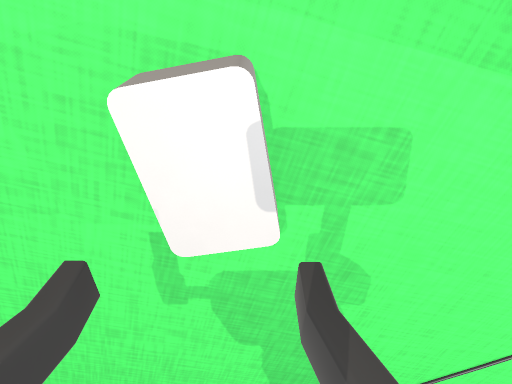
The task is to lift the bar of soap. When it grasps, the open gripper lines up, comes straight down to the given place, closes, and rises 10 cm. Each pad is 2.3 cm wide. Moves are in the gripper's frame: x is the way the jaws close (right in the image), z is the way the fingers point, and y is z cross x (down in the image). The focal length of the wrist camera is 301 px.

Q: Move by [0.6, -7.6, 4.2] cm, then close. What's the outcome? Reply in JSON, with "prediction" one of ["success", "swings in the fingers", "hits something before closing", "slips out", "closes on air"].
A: {"prediction": "success"}

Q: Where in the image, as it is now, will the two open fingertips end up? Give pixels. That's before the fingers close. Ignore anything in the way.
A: [103, 73] and [315, 76]

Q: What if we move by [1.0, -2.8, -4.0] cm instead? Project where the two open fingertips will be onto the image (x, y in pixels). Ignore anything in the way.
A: [38, 324] and [361, 325]

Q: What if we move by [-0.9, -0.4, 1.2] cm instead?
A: [82, 252] and [273, 253]

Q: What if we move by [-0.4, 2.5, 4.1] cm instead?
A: [130, 253] and [277, 254]

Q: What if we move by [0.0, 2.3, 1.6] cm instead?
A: [119, 286] and [288, 286]

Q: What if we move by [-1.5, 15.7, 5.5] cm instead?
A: [154, 354] and [255, 354]

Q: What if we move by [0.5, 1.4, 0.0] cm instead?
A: [114, 300] and [305, 301]
